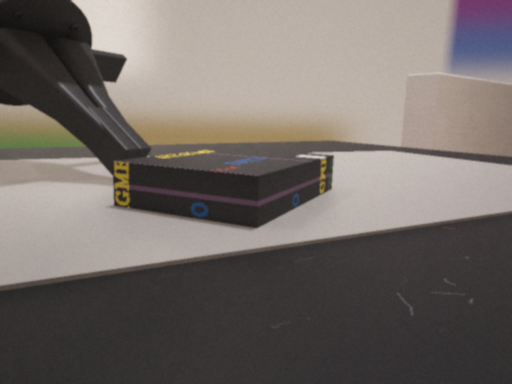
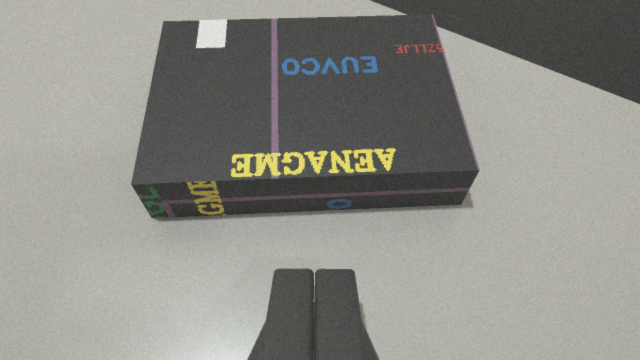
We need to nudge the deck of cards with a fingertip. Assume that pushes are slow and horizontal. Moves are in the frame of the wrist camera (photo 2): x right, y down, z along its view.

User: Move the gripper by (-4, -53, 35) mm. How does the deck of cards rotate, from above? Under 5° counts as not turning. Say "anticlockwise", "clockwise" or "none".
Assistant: none

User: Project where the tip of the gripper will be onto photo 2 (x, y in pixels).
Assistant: (302, 99)

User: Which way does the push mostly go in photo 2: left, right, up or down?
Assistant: up

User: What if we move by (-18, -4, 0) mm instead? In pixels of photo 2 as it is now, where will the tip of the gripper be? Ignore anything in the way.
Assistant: (238, 286)
